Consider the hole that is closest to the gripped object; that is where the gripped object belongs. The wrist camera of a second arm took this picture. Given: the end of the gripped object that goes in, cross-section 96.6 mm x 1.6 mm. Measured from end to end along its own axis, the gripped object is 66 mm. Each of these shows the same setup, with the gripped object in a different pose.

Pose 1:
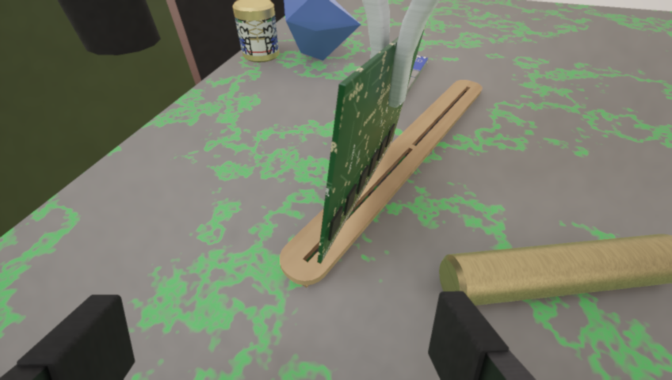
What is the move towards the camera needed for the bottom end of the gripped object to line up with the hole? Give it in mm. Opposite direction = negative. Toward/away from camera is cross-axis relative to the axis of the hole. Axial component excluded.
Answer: -5
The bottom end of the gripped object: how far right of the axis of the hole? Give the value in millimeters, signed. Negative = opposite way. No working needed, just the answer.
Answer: -3
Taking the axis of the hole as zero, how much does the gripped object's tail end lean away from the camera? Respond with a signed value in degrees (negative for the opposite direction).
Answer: 5
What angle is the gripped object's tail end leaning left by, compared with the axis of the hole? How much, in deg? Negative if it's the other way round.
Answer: -5
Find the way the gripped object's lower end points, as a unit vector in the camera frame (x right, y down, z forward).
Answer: [-0.11, 0.73, 0.68]

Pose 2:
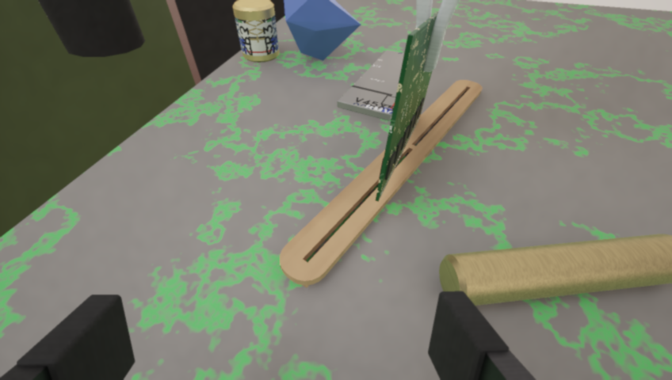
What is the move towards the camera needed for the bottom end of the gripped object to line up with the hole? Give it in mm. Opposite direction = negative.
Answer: 32
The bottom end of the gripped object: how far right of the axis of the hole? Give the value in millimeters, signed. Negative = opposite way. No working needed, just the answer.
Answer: 14
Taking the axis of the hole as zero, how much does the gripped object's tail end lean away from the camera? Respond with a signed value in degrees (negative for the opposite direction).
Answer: 7
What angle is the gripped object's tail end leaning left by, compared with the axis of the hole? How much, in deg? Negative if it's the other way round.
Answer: -1
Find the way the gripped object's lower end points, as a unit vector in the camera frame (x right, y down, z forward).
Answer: [-0.06, 0.76, 0.64]

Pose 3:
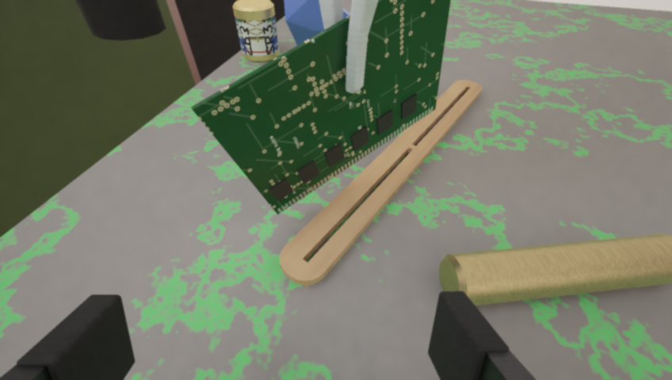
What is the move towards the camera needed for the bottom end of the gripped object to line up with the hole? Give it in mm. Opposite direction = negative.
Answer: 8
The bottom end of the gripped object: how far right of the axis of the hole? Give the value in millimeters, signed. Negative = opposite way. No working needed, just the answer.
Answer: -6
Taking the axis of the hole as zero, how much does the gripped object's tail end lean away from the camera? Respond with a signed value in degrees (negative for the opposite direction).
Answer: -14
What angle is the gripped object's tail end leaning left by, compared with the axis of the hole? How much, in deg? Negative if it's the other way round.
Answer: 10
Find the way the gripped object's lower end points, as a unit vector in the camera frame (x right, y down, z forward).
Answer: [0.19, 0.50, 0.85]

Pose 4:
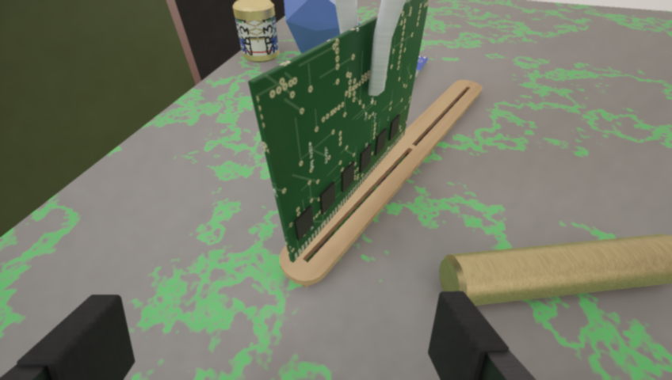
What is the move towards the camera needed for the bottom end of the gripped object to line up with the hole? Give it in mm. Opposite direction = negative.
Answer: -9
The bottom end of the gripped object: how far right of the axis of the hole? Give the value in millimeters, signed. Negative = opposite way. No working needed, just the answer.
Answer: -5
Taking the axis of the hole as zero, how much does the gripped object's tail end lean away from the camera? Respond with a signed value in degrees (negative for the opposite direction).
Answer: 1
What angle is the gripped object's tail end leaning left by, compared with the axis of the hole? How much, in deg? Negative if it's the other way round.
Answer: 2
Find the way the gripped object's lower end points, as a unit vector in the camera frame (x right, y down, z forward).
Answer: [0.02, 0.70, 0.71]

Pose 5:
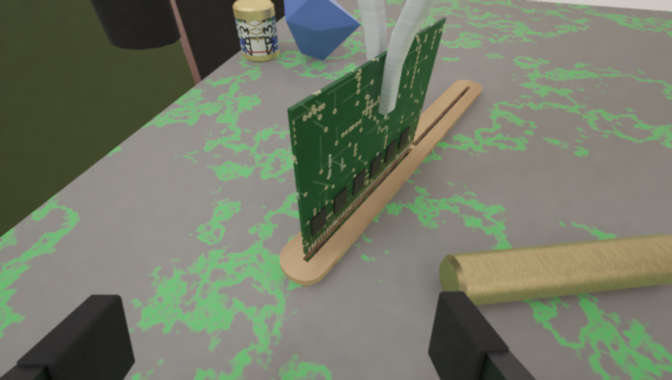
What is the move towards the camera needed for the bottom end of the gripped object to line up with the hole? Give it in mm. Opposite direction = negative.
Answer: 0
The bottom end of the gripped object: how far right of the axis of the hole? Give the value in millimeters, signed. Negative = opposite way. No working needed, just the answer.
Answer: 0
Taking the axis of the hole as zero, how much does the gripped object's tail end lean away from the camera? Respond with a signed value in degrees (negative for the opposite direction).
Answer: 0
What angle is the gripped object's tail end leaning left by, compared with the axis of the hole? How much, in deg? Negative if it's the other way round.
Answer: 0
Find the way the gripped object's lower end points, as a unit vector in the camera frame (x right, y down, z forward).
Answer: [-0.02, 0.68, 0.73]

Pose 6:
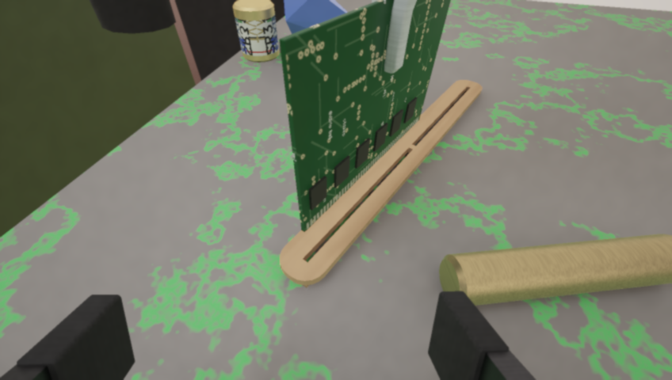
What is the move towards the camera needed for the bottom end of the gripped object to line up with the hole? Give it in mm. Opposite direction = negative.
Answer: 0
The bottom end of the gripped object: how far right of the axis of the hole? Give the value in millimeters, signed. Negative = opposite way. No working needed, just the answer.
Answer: 0
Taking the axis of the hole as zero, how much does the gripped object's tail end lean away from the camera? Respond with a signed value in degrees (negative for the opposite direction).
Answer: 0
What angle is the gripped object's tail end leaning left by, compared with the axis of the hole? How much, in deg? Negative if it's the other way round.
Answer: 0
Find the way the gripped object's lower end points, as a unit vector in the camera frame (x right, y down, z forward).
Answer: [-0.01, 0.68, 0.73]

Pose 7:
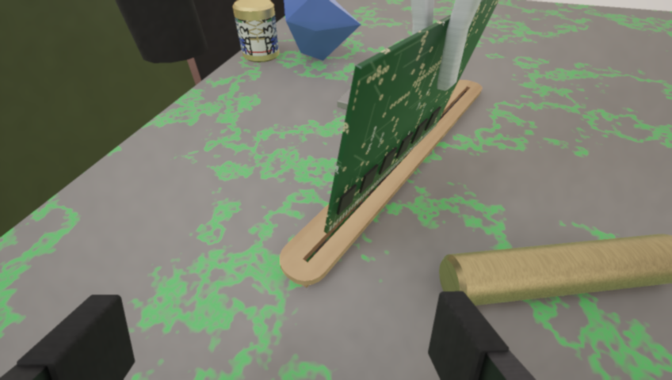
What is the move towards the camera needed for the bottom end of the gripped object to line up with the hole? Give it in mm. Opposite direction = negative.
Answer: 3
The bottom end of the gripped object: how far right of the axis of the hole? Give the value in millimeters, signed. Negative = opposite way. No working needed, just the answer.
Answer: 9
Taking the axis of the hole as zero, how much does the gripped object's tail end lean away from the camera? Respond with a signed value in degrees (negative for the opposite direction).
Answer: -3
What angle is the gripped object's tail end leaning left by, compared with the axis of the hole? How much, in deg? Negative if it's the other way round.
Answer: -7
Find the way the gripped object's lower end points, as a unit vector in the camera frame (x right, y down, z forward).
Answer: [-0.12, 0.62, 0.78]

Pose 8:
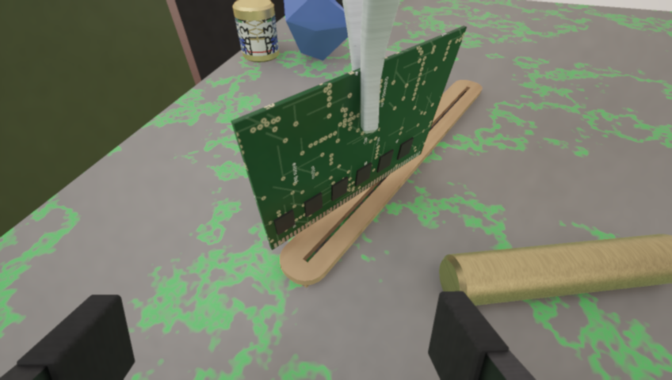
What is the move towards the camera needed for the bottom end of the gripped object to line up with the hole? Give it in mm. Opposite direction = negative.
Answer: -5
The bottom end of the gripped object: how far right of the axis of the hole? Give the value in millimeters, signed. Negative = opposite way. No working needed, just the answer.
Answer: -6
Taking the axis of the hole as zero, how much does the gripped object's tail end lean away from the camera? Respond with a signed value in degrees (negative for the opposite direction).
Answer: -5
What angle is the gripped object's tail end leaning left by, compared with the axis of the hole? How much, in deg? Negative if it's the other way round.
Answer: -2
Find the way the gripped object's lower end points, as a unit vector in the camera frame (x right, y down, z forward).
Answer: [-0.03, 0.62, 0.79]
